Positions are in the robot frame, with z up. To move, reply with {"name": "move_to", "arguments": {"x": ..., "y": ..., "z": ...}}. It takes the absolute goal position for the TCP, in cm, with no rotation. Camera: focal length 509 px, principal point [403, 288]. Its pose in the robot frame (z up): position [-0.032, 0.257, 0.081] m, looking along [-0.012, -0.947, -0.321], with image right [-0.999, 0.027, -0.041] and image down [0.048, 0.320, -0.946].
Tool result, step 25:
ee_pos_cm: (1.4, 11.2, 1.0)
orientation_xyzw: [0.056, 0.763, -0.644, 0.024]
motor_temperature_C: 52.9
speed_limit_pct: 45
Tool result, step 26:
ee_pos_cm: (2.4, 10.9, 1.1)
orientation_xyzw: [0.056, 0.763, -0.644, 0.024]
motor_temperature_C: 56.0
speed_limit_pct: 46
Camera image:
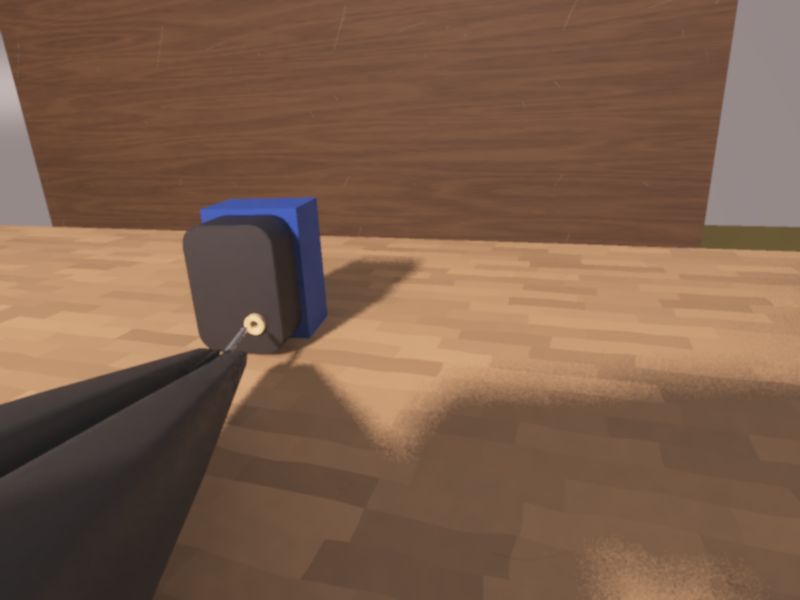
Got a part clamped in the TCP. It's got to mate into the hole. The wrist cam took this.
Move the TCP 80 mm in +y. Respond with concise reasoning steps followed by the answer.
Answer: Now at (2.4, 10.9, 1.1)
Move by (0.0, 8.0, 0.0)
x: 2.4 + 0.0 = 2.4
y: 10.9 + 8.0 = 18.9
z: 1.1 + 0.0 = 1.1
Answer: {"name": "move_to", "arguments": {"x": 2.4, "y": 18.9, "z": 1.1}}
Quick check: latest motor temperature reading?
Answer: 56.0 C
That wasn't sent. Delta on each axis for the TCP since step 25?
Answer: (1.0, -0.3, 0.1)
